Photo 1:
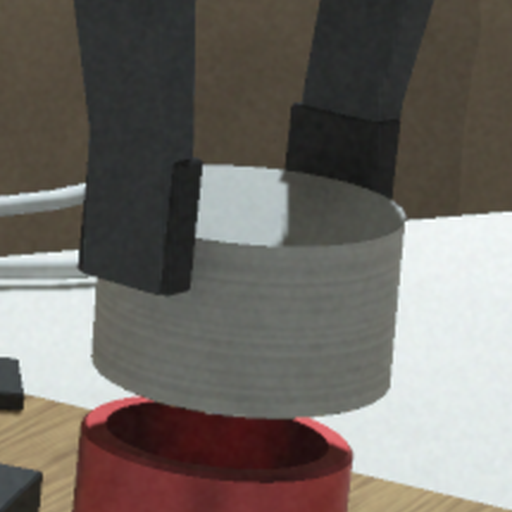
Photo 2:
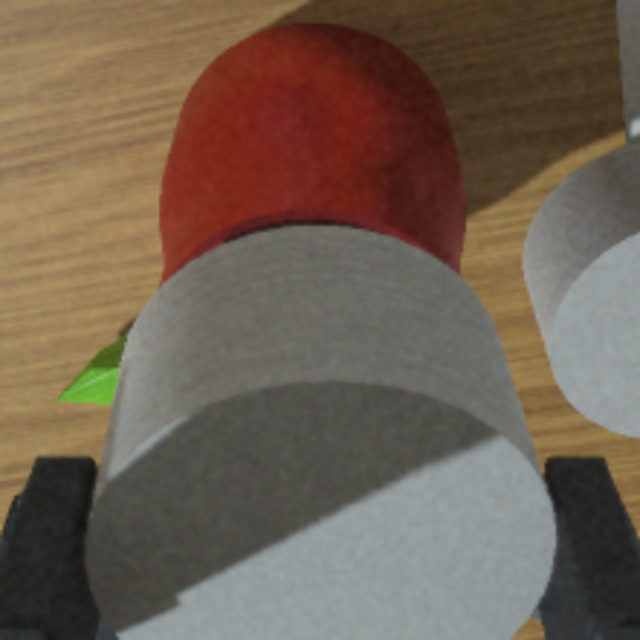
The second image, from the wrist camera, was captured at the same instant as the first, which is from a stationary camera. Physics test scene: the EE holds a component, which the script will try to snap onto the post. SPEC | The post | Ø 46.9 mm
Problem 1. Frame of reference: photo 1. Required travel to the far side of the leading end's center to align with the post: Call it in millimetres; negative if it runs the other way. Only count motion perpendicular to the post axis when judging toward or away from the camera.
+2.4

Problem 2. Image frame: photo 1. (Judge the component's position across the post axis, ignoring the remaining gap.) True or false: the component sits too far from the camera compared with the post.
False
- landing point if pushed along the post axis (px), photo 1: (232, 439)
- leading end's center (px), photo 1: (239, 370)

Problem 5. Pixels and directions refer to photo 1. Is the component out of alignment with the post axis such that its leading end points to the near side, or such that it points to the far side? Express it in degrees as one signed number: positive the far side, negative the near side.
+1.8
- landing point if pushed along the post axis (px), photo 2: (314, 333)
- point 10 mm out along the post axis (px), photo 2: (310, 398)
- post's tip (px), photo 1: (216, 433)

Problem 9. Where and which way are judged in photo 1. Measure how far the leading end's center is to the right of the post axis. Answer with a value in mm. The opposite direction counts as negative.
+2.8
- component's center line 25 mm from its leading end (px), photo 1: (251, 230)
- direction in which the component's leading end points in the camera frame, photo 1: [-0.03, 0.97, 0.24]
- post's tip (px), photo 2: (311, 353)
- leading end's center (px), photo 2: (313, 389)
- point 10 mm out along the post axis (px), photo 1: (222, 378)
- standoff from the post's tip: 12.4 mm
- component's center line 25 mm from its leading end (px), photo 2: (321, 532)
